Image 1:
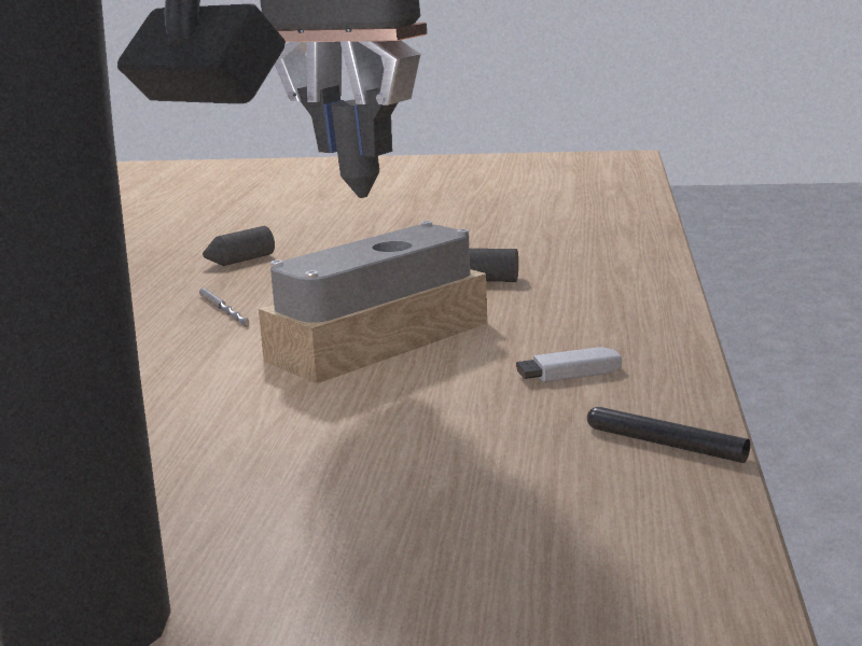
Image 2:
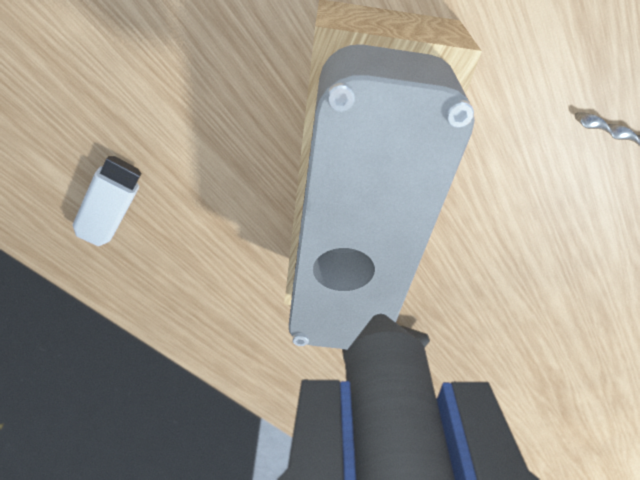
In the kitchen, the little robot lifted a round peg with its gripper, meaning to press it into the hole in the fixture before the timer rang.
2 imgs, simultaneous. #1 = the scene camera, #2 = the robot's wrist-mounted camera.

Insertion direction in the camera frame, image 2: [0.04, -0.67, 0.74]
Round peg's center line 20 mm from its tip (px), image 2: (388, 385)
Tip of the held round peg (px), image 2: (379, 319)
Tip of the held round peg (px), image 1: (363, 196)
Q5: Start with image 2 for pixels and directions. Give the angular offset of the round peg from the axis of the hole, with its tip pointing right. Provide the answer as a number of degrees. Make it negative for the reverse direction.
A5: -2
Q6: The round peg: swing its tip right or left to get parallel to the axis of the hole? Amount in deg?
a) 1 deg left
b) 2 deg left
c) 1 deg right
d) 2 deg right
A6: d
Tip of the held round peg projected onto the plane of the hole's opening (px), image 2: (374, 250)
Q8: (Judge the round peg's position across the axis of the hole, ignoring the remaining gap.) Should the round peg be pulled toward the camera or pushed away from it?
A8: pushed
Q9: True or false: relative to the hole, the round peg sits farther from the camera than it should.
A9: False
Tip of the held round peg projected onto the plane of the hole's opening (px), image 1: (366, 248)
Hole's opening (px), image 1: (392, 246)
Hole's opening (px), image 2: (343, 270)
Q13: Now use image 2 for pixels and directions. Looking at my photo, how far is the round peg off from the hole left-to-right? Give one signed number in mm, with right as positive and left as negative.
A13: +10.2 mm
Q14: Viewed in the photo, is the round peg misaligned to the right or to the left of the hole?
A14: Right
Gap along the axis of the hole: 27.4 mm
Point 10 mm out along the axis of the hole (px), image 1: (391, 227)
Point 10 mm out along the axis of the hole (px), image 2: (343, 293)
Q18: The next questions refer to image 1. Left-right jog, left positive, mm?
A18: -13.5 mm
